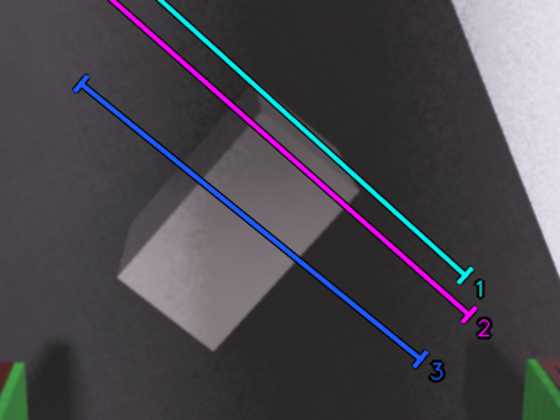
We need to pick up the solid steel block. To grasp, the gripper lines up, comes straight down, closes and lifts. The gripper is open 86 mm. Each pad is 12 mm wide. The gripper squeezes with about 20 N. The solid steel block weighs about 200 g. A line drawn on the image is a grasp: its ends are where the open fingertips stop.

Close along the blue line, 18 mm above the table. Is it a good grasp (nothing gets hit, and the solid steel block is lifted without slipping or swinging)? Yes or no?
Yes
